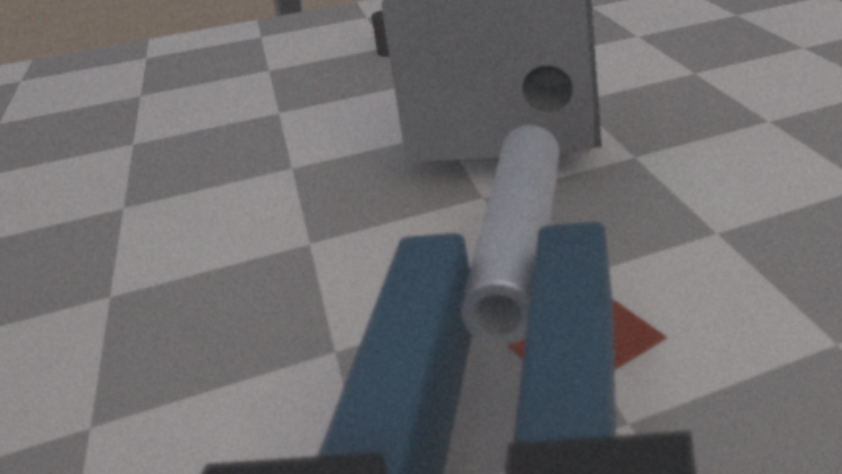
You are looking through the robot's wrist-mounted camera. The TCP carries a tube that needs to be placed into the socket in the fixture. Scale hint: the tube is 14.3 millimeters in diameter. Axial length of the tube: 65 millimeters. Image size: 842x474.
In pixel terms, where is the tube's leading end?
[530, 150]

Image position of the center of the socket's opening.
[547, 89]

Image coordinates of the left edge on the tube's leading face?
[502, 146]

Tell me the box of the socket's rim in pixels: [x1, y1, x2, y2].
[522, 65, 572, 112]

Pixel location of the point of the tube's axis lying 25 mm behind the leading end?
[520, 202]

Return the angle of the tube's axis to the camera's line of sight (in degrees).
28 degrees

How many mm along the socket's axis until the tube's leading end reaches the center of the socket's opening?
54.7 mm

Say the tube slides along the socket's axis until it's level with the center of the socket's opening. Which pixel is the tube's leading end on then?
[543, 69]

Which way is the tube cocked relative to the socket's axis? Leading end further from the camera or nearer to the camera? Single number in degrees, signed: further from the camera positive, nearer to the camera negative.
-1

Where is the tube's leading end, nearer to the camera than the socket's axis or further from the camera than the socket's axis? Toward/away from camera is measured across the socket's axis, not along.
nearer

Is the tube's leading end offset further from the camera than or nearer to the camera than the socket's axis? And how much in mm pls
nearer, 6.3 mm

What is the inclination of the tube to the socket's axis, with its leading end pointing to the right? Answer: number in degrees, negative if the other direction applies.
1

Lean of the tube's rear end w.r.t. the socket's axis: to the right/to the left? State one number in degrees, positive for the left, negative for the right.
1

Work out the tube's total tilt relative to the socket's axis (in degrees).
1 degree
